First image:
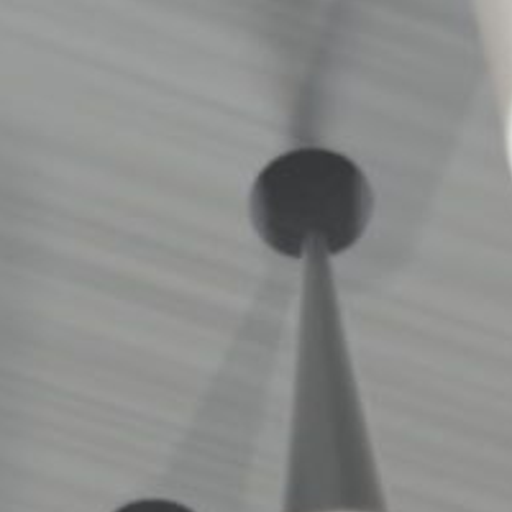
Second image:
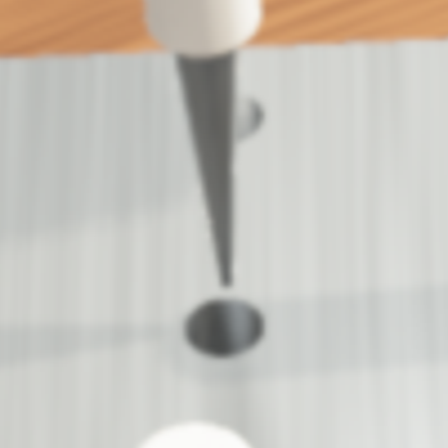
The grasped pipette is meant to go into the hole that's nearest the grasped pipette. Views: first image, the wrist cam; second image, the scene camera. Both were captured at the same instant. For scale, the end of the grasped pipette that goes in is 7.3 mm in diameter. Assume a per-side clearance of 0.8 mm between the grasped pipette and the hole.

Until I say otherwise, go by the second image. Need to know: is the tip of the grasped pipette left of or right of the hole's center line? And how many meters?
right, 0.0007 m
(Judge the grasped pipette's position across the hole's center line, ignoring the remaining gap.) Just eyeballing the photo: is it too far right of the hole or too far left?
It's too far right.
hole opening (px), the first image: (310,204)
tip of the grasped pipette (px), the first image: (314,240)
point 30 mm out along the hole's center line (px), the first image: (330,451)
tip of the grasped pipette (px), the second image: (226,284)
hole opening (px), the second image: (223,327)
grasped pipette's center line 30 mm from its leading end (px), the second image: (208,78)
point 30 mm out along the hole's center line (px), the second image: (206,124)
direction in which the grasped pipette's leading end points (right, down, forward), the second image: [0.08, 0.73, 0.67]
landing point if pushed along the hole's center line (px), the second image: (230,325)
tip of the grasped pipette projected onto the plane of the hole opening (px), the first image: (310,195)
